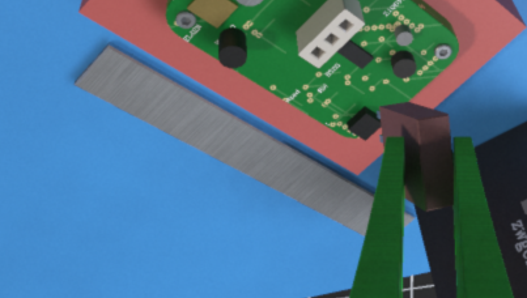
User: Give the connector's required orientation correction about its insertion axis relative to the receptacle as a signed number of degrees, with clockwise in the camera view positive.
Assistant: 43°
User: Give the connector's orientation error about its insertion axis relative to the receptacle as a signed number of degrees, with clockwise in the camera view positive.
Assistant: -43°
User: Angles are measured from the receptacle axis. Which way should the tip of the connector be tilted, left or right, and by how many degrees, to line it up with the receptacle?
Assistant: Right, 15 degrees
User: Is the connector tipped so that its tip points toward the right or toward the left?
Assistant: Its tip points toward the left.
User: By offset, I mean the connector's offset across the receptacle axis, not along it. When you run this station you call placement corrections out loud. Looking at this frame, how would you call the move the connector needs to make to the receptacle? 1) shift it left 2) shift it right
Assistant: 1
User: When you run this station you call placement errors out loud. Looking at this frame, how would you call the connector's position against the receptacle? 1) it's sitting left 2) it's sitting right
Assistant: 2
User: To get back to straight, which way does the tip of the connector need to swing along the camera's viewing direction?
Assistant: Toward the camera
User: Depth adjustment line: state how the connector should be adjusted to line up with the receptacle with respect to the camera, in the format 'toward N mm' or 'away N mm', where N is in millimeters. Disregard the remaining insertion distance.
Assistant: toward 1.6 mm
